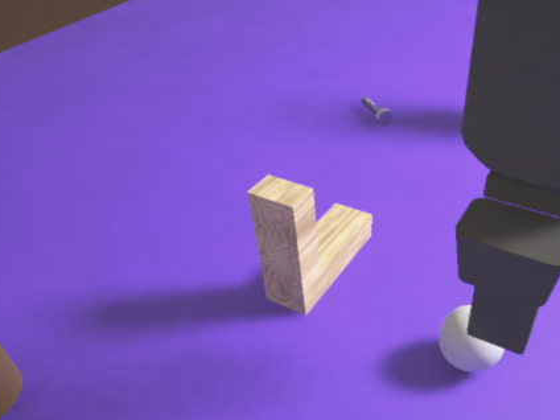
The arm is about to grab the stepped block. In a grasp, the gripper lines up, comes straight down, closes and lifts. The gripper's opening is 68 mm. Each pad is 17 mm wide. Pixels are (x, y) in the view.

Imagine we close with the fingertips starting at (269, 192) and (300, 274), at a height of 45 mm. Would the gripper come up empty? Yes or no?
No
